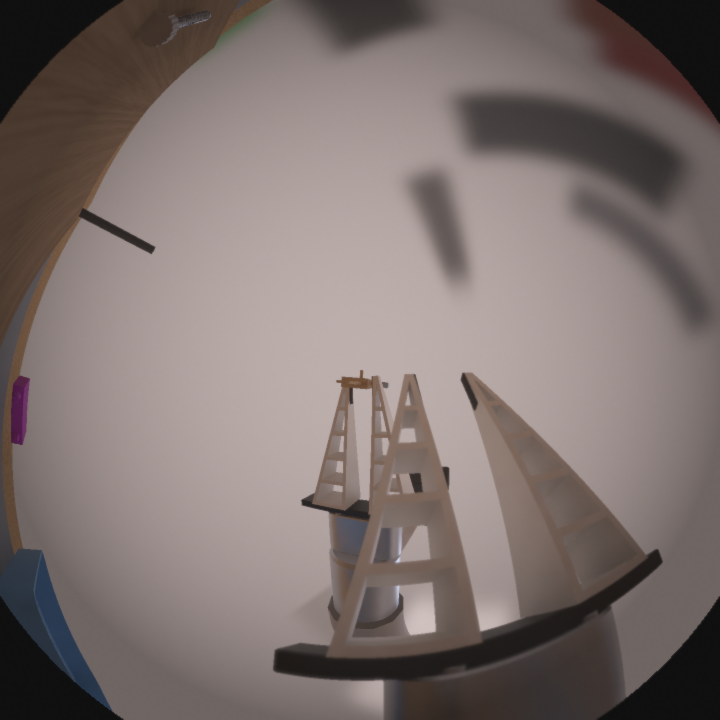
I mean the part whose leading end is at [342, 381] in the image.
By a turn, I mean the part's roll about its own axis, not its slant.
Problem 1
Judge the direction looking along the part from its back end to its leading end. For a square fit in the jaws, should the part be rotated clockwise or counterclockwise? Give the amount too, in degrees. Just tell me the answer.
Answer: Clockwise, 6°
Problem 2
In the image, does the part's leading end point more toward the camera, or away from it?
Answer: Toward
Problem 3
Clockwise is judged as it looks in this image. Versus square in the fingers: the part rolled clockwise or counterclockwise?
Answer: Clockwise
